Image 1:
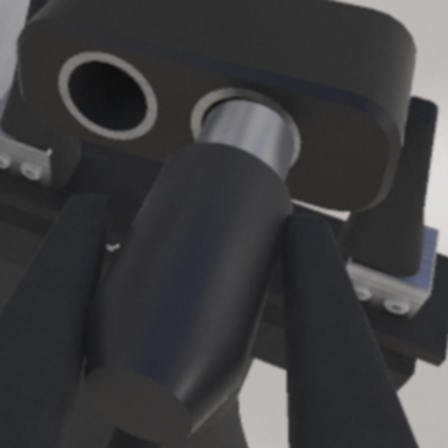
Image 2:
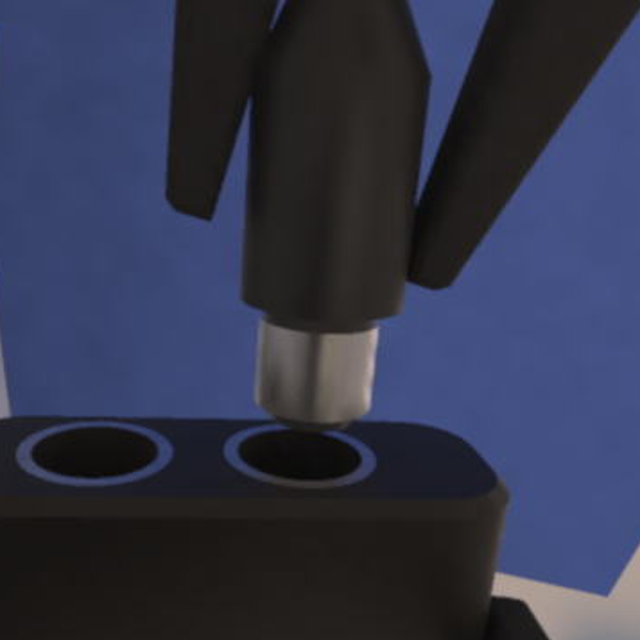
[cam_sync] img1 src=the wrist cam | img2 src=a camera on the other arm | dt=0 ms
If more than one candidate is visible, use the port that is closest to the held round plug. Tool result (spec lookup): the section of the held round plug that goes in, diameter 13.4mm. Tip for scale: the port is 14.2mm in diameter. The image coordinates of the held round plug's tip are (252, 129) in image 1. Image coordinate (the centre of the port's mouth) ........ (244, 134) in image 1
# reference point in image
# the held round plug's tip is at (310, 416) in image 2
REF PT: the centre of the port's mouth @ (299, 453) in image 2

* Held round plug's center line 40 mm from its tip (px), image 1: (154, 365)
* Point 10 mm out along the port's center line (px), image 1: (225, 178)
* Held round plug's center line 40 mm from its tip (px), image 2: (342, 48)
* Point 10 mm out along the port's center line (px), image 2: (306, 370)
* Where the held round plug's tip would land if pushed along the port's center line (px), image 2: (308, 439)
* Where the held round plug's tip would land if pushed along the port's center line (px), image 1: (258, 117)
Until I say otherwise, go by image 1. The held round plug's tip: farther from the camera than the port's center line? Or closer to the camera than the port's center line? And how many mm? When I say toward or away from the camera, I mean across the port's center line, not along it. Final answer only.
Closer, 4 mm
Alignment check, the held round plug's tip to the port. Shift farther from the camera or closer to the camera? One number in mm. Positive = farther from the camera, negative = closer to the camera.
+4
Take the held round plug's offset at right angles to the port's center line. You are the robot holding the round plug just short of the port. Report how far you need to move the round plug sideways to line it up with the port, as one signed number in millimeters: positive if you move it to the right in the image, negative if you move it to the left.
-1 mm
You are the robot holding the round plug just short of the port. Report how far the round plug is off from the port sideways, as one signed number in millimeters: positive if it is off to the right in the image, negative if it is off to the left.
+1 mm
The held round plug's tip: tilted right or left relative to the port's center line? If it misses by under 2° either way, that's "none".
none
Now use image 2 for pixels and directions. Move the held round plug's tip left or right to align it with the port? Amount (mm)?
Left, 1 mm
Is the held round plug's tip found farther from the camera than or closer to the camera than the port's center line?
Farther
